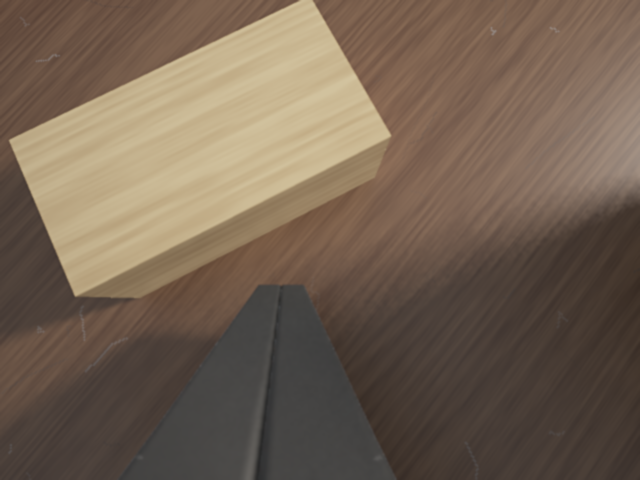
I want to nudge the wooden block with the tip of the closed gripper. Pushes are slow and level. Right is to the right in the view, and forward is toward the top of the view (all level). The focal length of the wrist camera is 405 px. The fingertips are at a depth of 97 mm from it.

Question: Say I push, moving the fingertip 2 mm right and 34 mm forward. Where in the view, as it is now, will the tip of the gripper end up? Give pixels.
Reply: (291, 165)

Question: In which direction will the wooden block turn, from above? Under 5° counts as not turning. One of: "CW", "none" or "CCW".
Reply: CCW

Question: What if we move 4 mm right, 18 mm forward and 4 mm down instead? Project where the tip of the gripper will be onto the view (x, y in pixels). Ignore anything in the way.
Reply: (303, 231)

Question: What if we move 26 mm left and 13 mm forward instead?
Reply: (176, 248)
